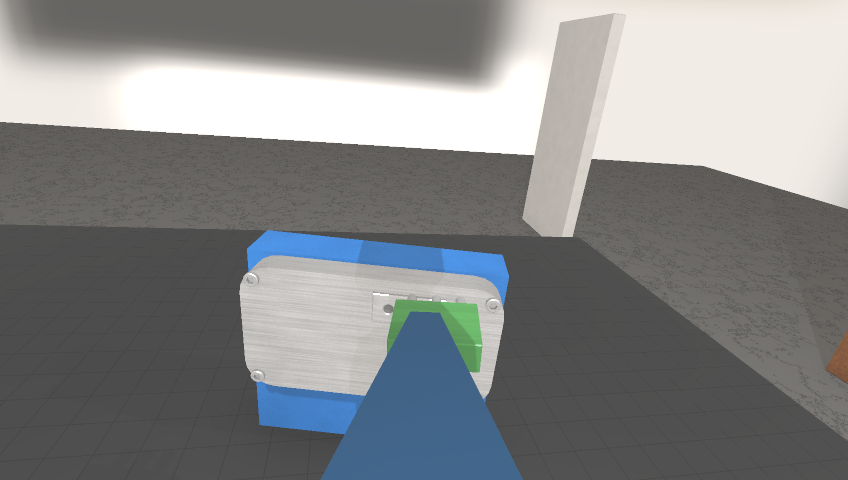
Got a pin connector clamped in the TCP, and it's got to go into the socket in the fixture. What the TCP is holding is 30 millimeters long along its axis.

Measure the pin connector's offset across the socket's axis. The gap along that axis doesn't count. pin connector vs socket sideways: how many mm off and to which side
9.5 mm, right
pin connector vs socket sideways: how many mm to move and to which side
9.5 mm, left
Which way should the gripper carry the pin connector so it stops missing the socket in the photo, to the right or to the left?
It should carry it to the left.
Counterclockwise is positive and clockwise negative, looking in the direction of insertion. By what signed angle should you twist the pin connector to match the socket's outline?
-3°
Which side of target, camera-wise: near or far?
Near.
